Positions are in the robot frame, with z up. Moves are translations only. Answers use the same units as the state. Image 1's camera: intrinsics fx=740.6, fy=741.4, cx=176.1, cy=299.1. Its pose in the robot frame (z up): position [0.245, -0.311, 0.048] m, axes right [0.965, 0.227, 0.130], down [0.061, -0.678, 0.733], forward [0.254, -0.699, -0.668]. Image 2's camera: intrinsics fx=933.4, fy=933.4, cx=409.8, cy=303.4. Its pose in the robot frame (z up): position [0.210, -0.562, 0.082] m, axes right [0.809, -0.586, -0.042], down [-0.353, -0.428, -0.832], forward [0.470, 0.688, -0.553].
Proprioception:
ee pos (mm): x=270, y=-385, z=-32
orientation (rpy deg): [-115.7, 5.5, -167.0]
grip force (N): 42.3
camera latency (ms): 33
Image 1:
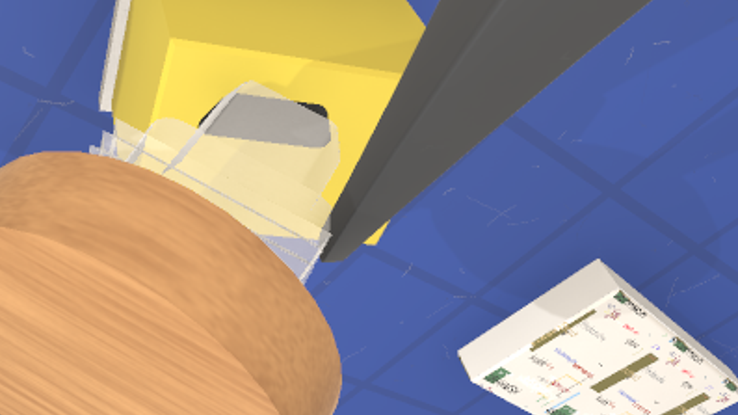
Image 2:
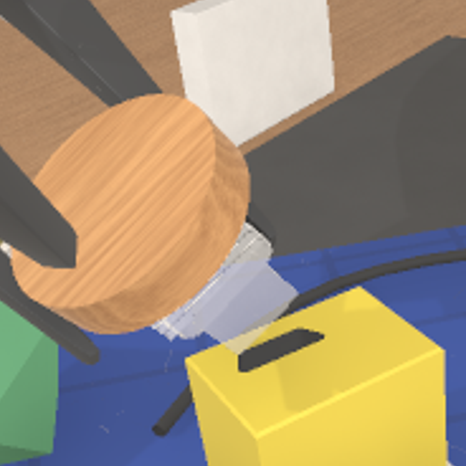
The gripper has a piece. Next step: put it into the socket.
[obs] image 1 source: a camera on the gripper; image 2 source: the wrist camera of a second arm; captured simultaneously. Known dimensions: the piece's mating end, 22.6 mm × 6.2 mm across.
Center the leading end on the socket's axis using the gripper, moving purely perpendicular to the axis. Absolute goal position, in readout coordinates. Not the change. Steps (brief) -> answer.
Now at x=270, y=-385, z=-32
Move by x=0, y=-5, z=0
x: 270 + 0 = 270
y: -385 - 5 = -390
z: -32 + 0 = -32
Final answer: x=270, y=-390, z=-32
